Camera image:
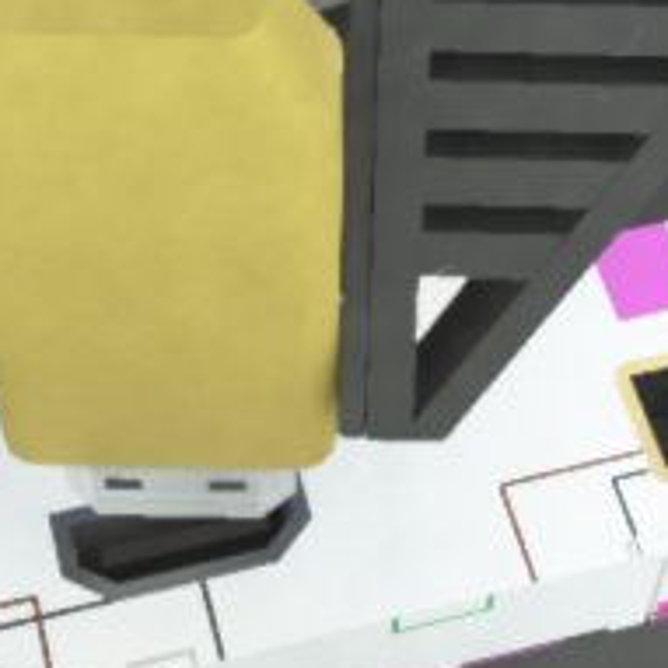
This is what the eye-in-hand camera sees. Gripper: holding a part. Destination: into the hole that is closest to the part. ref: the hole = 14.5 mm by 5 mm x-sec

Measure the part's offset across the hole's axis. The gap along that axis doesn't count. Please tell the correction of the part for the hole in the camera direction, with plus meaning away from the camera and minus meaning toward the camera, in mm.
+0.9 mm
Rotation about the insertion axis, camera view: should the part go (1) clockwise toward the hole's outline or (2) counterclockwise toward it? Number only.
2
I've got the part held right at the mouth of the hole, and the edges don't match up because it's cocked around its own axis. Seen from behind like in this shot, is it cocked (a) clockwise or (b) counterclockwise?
a
